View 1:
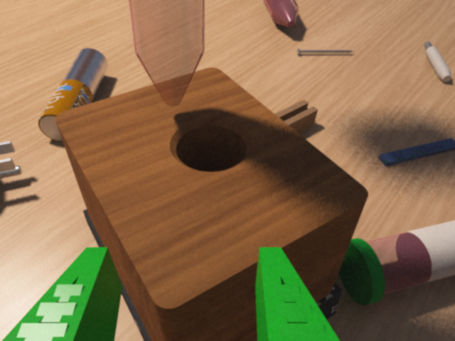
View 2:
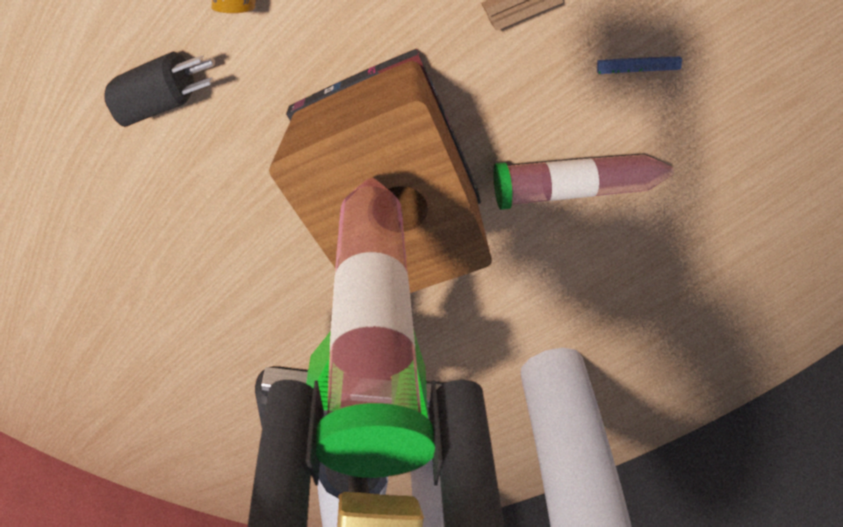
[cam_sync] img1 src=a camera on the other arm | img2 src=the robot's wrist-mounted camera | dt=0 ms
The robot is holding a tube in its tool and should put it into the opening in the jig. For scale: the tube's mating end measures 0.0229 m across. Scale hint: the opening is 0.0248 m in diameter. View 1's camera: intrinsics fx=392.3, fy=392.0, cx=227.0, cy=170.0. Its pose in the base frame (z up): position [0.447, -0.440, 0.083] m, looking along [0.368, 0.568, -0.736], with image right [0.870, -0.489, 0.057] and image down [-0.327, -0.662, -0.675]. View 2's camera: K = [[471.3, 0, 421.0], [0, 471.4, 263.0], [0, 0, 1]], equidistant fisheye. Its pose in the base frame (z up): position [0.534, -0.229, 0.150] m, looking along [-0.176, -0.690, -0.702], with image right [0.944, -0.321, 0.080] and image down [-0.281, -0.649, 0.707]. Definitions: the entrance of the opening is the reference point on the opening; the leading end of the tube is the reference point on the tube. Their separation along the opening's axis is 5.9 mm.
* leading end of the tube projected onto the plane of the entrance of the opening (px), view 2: [371, 176]
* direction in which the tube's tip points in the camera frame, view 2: [-0.09, -0.65, 0.75]
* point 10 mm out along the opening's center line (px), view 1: [210, 119]
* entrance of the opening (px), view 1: [211, 143]
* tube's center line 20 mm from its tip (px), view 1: [169, 50]
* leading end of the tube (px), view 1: [172, 101]
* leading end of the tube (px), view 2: [371, 184]
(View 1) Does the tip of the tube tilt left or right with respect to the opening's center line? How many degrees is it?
2 degrees left
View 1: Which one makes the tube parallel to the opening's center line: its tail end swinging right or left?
left
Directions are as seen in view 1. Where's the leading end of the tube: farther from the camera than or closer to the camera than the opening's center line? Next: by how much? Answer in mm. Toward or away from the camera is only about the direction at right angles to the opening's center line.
17.8 mm farther
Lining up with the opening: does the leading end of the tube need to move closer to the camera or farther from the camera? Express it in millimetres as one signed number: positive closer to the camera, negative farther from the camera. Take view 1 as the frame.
17.8
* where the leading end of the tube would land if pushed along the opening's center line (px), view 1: [173, 114]
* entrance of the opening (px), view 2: [400, 212]
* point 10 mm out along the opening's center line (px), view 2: [400, 226]
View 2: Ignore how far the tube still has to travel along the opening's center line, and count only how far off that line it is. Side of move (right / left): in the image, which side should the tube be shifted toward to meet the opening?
Right
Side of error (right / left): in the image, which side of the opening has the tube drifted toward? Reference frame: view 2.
Left
